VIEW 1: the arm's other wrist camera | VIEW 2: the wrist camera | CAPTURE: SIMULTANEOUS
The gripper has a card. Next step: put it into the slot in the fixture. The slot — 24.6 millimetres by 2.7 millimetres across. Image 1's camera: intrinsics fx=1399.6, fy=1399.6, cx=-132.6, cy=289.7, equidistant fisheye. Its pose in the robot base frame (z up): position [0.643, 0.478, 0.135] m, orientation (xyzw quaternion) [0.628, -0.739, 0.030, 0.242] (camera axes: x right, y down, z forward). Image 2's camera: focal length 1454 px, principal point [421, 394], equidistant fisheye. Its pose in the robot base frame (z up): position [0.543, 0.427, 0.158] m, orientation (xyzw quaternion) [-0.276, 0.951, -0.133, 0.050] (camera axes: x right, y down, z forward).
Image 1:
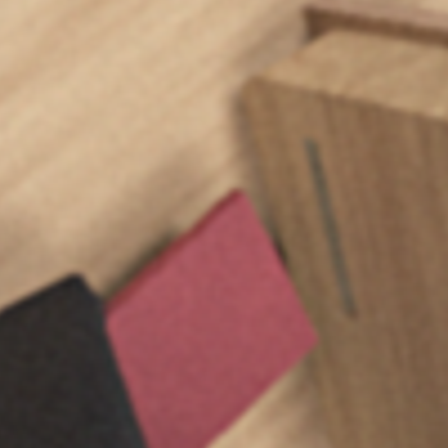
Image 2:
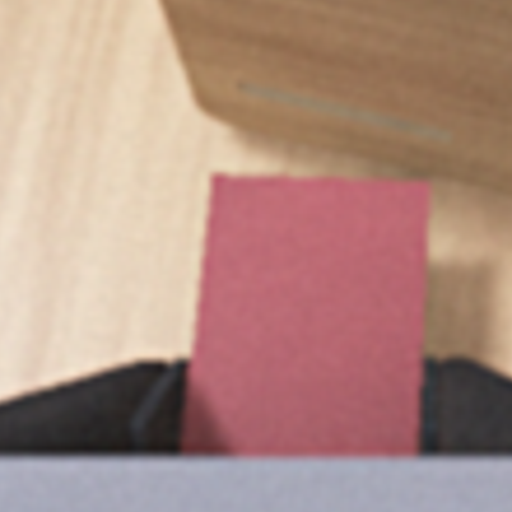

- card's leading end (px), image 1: [278, 265]
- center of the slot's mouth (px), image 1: [331, 230]
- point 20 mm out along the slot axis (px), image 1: [204, 310]
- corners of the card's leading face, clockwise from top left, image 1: [233, 186], [245, 190], [319, 339], [308, 334]
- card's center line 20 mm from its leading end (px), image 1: [159, 380]
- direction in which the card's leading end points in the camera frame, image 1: [0.74, -0.65, 0.15]
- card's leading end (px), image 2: [321, 180]
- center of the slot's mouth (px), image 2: [344, 111]
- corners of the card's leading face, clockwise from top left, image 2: [211, 171], [431, 181], [431, 189], [213, 180]
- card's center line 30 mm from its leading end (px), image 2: [299, 447]
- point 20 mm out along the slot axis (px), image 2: [288, 273]
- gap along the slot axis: 9 mm
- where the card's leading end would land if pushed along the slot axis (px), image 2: [344, 111]
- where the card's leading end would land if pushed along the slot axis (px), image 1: [332, 231]
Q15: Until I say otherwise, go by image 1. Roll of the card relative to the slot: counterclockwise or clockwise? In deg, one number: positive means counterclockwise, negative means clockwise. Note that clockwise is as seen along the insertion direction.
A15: -1
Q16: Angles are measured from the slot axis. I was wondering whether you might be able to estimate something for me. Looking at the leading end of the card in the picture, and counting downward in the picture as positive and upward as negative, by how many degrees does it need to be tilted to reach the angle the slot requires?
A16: +11°
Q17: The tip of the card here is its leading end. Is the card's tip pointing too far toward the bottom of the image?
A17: No
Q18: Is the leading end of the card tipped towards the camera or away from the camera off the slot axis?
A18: towards
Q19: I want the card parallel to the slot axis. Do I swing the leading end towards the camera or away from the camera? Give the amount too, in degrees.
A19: away, 7°
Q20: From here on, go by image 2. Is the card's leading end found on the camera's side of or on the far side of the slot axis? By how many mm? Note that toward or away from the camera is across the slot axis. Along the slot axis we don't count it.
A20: 0 mm
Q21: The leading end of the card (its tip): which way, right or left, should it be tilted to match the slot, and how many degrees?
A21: Right, 13°
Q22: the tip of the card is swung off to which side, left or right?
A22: left
